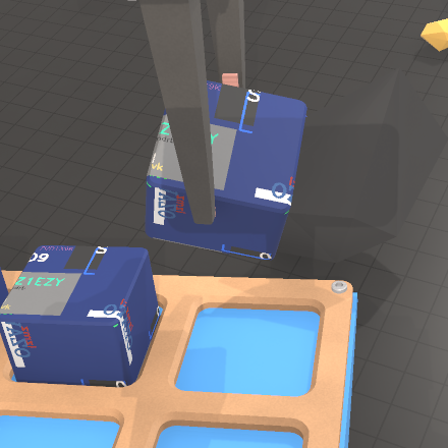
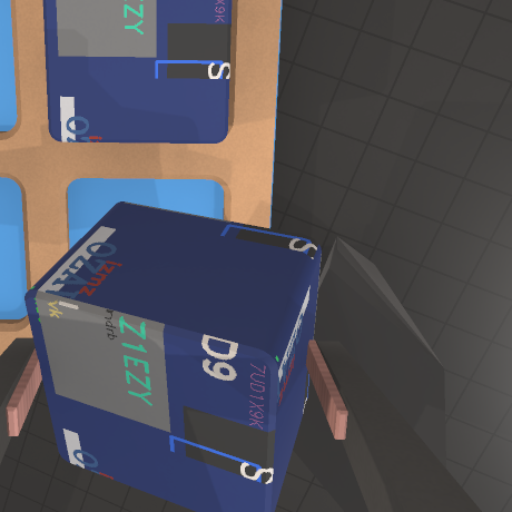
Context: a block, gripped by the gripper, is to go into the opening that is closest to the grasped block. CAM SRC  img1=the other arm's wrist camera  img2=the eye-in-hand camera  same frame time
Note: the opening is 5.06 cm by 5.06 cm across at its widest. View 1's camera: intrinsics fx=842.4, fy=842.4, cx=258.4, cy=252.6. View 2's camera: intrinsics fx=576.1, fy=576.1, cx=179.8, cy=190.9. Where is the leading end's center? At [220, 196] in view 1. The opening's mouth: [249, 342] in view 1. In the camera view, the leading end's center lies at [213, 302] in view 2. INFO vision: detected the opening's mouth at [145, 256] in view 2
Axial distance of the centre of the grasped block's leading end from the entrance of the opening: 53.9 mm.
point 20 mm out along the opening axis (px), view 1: [244, 301]
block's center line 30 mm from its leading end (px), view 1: [228, 148]
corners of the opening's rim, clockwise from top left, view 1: [198, 298], [321, 302], [308, 393], [170, 386]
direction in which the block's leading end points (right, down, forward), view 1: [-0.13, 0.48, 0.87]
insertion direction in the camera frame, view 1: [0.08, 0.81, 0.59]
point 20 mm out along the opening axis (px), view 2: [140, 280]
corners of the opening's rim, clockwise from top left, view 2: [63, 179], [225, 181], [221, 328], [69, 327]
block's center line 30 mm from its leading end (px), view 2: [157, 400]
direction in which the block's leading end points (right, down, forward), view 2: [0.39, -0.46, 0.79]
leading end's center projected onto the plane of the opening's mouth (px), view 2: [203, 230]
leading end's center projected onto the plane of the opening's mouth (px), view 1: [234, 309]
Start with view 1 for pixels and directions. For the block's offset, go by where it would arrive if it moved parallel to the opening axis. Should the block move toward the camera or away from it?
toward
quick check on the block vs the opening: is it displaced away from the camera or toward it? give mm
away from the camera, 20.5 mm
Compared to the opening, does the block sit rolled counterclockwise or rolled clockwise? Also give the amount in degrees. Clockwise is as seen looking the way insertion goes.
0°
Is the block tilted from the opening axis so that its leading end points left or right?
left
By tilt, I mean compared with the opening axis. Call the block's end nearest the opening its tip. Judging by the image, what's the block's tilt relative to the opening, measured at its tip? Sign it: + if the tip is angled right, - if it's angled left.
-9°
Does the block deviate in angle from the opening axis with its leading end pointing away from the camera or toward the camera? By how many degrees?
away, 27°
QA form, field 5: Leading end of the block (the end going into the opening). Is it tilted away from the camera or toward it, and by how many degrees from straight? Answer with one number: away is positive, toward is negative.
27°
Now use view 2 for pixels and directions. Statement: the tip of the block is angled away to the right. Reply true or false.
true
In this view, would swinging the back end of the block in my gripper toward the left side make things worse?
Yes
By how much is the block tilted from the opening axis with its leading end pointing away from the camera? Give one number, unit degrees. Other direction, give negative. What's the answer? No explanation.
-17
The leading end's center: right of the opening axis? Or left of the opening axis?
right
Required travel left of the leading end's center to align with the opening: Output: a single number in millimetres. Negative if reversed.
+18.6
